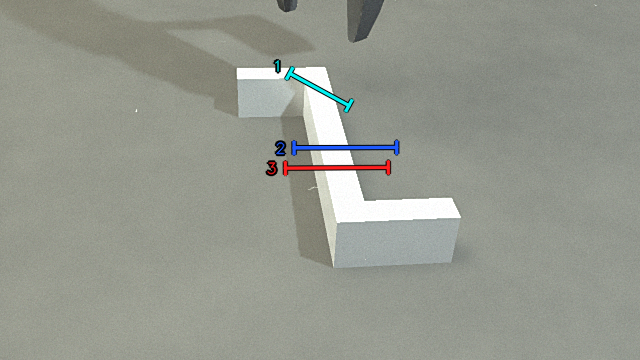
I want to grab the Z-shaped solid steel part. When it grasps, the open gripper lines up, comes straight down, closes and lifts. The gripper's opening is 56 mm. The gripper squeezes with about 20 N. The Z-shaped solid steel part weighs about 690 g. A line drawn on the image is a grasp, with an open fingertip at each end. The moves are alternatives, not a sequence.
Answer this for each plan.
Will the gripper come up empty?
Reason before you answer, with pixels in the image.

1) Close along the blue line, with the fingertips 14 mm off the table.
Open fingertips: (294, 147) and (396, 147)
Way in: clear.
The fingers overlap it by 12 mm from their tips.
Width at the pads: 14 mm
Once gripped, the pads press on it head-on.
Weight: about 690 g
Center of mass: (328, 151), 3 mm horizontally from the middle of where it's gripped
The pads can hold that.
Answer: No.

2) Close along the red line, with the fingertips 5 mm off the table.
Open fingertips: (285, 168) and (388, 167)
Way in: clear.
The fingers overlap it by 21 mm from their tips.
Width at the pads: 14 mm
Once gripped, the pads press on it head-on.
Weight: about 690 g
Center of mass: (328, 151), 4 mm horizontally from the middle of where it's gripped
The pads can hold that.
Answer: No.
